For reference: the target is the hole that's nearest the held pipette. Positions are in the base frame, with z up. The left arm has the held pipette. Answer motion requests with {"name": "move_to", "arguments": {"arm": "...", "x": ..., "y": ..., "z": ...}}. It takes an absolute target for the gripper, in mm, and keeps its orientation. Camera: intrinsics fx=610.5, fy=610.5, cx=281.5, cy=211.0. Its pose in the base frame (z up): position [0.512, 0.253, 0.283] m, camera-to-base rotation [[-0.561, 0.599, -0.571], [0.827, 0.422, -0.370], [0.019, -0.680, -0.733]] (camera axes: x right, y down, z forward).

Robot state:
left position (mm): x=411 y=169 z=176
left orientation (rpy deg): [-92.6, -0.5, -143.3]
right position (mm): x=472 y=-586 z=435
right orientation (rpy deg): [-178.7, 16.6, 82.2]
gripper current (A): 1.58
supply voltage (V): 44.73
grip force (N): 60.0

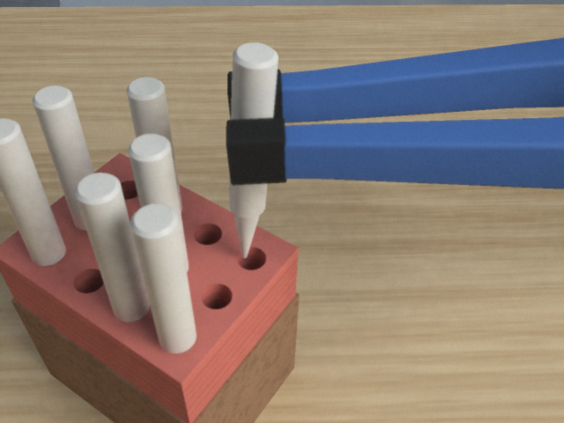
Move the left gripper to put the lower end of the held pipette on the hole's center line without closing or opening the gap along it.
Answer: {"name": "move_to", "arguments": {"arm": "left", "x": 409, "y": 171, "z": 176}}

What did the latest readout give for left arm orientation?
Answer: [-92.6, -0.5, -143.3]
